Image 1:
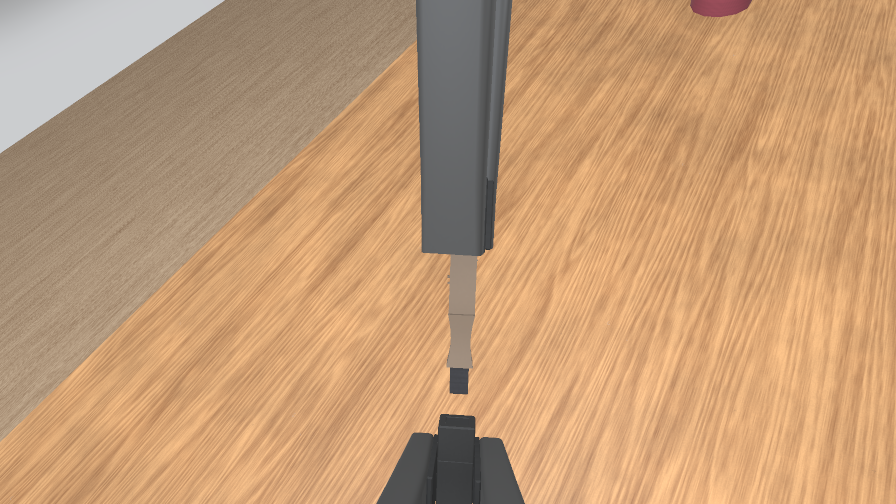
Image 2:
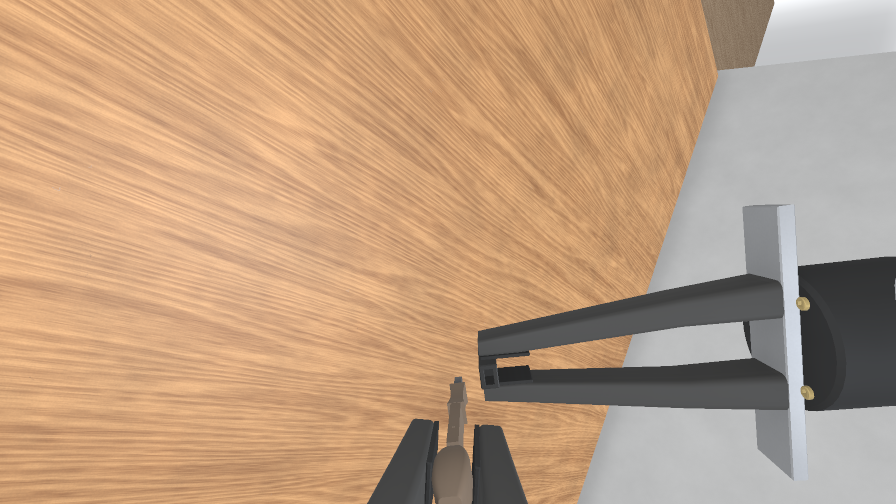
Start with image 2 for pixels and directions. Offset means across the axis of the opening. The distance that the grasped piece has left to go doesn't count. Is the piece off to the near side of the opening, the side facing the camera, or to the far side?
far
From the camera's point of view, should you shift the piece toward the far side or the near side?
The near side
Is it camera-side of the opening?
No.
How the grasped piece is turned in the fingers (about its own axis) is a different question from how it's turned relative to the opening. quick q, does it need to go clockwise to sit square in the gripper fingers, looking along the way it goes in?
yes
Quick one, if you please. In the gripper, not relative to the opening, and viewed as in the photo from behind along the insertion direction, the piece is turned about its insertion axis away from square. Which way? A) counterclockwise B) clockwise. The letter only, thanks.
A
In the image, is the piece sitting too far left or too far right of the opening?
Left
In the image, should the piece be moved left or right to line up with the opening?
Right
